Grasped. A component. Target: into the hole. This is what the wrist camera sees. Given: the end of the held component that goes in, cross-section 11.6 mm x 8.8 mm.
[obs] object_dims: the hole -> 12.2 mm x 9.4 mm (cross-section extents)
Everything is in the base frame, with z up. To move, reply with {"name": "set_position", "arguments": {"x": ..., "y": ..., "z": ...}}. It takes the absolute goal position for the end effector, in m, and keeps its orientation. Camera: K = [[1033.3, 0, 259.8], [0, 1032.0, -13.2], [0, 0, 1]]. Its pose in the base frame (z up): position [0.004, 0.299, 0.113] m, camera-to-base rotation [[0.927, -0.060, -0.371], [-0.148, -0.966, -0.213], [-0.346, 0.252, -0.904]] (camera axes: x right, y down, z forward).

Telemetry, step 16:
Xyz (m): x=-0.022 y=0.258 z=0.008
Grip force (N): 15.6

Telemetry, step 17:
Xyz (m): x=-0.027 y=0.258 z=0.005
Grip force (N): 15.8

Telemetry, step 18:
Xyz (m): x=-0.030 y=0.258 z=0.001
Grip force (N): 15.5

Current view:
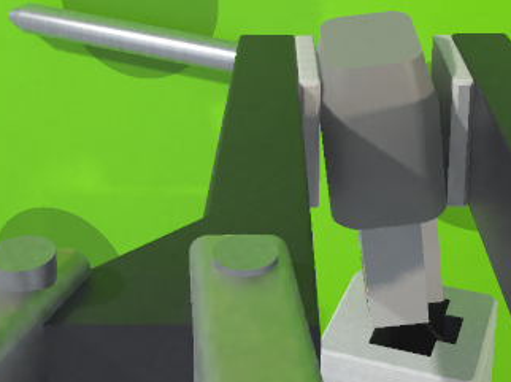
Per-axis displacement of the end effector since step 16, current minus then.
x=-0.008 y=0.000 z=-0.007
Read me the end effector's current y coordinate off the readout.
0.258 m
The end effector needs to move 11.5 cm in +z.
{"name": "set_position", "arguments": {"x": -0.030, "y": 0.258, "z": 0.116}}
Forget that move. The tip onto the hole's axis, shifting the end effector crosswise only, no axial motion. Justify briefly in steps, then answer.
Now at x=-0.030 y=0.258 z=0.001
Move by x=0.002 y=0.000 z=0.001
x: -0.030 + 0.002 = -0.028
y: 0.258 + 0.000 = 0.258
z: 0.001 + 0.001 = 0.002
Answer: {"name": "set_position", "arguments": {"x": -0.028, "y": 0.258, "z": 0.002}}
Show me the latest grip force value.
15.5 N
